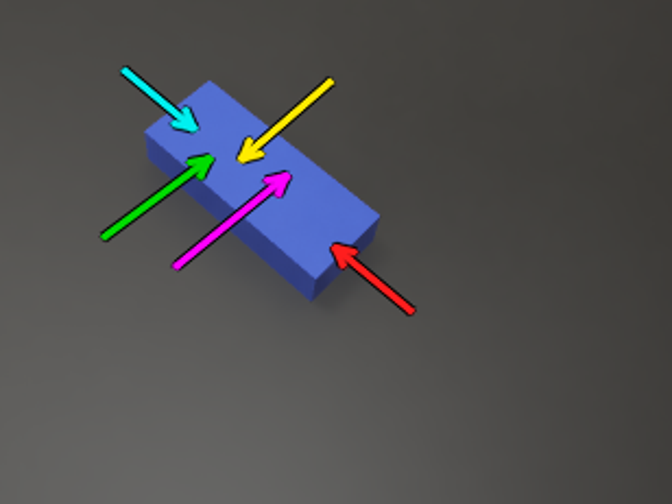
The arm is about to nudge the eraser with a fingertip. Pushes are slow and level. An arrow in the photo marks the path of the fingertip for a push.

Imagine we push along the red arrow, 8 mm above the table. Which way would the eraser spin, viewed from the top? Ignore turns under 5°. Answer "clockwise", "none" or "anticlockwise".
none
